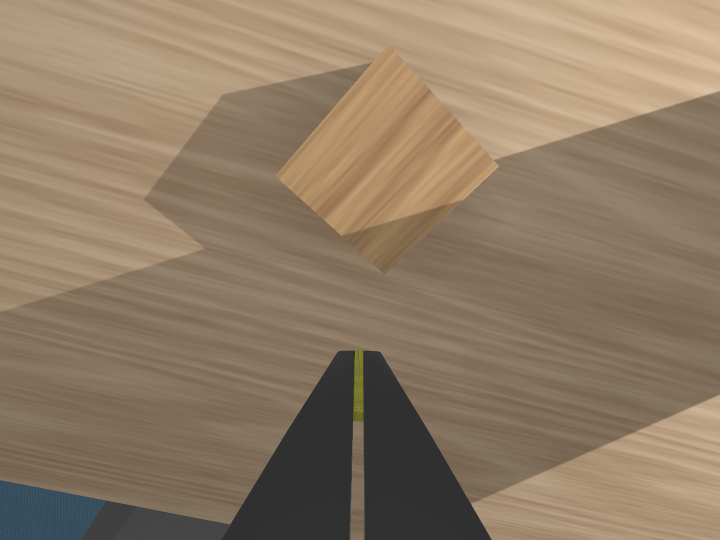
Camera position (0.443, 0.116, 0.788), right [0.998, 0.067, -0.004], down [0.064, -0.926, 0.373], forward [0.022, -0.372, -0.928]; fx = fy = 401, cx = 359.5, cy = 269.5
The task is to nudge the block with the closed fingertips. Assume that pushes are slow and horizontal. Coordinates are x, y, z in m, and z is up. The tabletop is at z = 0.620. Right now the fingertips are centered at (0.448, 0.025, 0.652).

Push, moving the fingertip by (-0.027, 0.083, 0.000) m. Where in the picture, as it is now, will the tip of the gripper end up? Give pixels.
(291, 130)

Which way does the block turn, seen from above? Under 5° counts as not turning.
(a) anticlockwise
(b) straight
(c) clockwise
c

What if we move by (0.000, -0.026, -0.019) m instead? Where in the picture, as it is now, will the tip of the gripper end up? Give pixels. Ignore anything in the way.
(355, 379)

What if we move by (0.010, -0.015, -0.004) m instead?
(380, 379)
